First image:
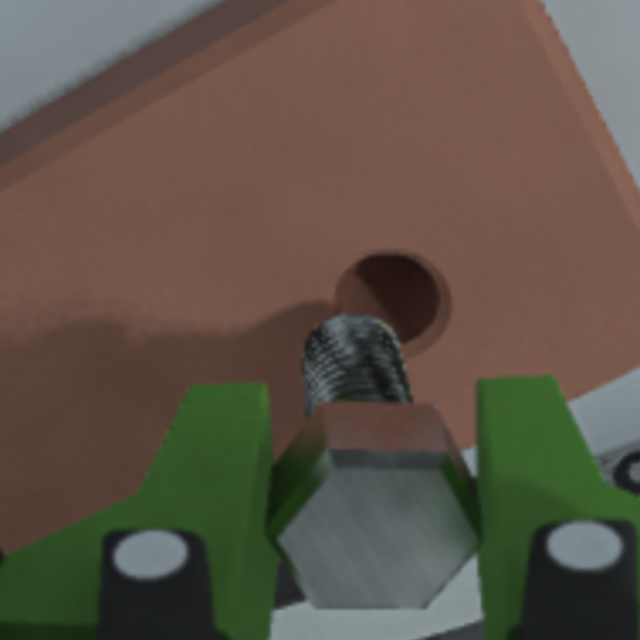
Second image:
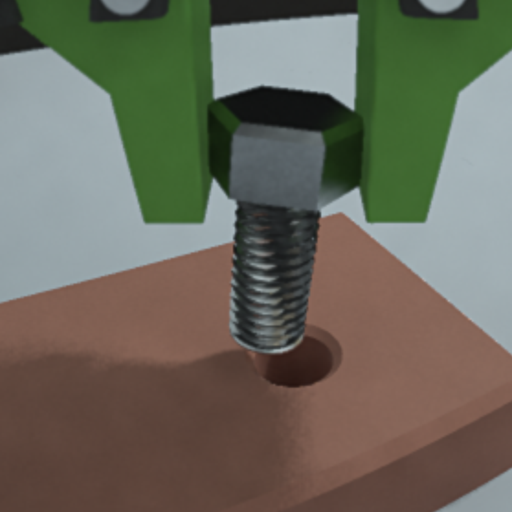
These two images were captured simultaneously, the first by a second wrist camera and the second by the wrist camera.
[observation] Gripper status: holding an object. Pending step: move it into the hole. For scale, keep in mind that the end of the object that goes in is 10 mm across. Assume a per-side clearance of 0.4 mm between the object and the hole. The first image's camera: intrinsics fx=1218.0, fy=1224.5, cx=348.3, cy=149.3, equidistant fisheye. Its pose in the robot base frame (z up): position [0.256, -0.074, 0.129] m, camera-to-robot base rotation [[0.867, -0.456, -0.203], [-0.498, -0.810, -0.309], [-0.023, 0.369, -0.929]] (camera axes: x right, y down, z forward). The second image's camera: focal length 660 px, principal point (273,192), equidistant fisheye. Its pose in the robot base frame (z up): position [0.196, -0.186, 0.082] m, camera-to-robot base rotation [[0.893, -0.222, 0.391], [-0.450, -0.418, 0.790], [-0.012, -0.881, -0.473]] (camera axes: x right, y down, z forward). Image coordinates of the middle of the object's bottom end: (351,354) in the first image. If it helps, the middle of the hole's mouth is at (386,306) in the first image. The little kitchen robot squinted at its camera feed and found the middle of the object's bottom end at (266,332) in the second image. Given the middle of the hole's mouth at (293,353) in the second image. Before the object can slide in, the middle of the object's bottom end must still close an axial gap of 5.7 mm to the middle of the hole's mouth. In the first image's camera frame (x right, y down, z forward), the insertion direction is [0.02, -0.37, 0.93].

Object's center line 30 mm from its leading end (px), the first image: (379,538)
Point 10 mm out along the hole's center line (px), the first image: (387,357)
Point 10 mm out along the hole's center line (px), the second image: (294,295)
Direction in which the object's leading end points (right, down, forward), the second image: [-0.08, 0.90, 0.44]
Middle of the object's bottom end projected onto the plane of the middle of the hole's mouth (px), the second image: (267,364)
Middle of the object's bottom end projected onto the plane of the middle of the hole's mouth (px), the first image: (352,325)
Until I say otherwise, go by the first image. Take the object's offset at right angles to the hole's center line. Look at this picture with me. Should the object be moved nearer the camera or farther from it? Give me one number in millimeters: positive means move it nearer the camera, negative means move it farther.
+2.3 mm
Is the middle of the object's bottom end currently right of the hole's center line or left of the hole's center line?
Left
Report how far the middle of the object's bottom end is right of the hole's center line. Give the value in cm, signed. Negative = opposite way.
-0.35
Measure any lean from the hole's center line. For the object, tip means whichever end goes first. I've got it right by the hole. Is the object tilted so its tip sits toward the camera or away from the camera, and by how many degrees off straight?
Tip away from the camera, 3°
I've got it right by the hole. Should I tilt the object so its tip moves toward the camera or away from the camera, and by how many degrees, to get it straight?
Tip toward the camera, 3°
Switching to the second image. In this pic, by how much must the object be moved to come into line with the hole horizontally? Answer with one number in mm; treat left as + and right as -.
-3.6 mm
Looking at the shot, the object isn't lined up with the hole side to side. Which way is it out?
Left
